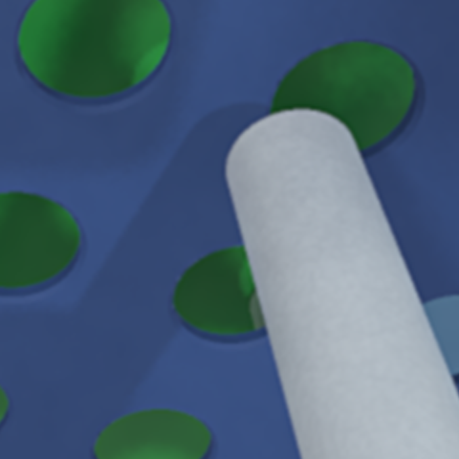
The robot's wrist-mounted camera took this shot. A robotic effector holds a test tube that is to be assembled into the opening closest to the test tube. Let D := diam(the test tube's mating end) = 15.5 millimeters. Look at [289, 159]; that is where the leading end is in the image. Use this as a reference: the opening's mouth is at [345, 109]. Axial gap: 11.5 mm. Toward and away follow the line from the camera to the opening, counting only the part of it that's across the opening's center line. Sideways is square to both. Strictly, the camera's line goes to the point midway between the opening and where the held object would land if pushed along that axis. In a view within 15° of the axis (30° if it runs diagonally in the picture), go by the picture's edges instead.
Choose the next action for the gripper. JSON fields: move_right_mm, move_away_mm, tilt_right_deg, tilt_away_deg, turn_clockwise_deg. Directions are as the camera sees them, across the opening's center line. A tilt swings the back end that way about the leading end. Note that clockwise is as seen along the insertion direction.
{"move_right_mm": 8.4, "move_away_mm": 4.5, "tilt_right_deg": 0, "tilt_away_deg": 0, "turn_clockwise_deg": 0}

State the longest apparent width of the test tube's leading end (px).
118

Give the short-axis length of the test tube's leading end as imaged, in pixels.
90

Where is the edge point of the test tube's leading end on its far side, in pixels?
[305, 200]

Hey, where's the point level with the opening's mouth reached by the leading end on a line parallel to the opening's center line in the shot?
[271, 106]
